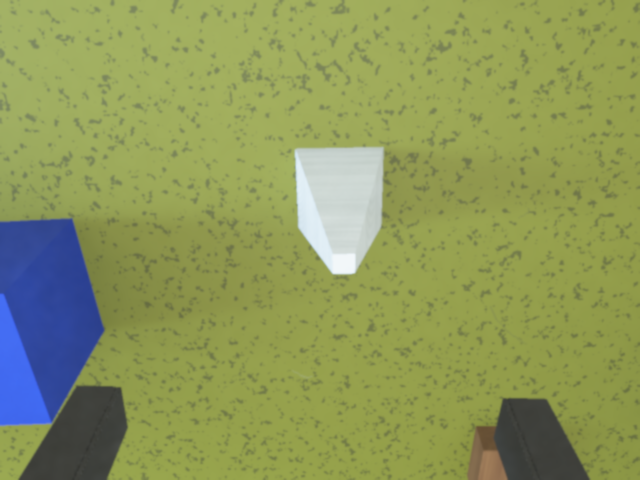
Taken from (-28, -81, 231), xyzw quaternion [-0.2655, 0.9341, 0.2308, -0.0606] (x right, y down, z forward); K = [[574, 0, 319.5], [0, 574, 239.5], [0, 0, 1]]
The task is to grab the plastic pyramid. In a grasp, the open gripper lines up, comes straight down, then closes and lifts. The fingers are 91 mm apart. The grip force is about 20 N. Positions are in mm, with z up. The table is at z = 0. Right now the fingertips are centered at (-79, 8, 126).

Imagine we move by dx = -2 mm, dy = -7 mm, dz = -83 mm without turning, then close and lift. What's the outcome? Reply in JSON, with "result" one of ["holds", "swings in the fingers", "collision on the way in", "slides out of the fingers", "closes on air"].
{"result": "holds"}

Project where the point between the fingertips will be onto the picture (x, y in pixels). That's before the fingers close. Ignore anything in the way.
(331, 237)

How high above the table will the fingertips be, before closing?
43 mm
